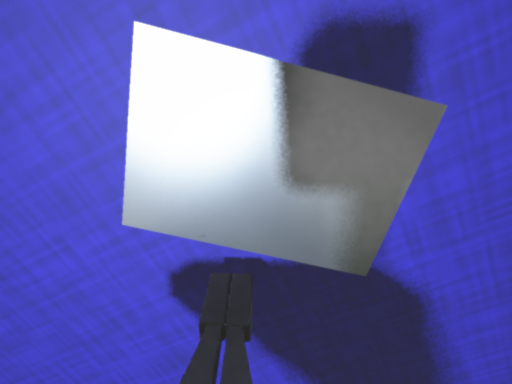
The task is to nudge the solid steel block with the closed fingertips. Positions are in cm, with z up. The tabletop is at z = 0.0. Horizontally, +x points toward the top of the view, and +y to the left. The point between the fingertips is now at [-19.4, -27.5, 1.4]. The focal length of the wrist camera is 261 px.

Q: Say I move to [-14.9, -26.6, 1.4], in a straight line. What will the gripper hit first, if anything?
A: The solid steel block

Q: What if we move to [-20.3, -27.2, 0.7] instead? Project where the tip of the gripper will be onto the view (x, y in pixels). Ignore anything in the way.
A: [226, 285]

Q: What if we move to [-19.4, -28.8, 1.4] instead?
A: [260, 281]
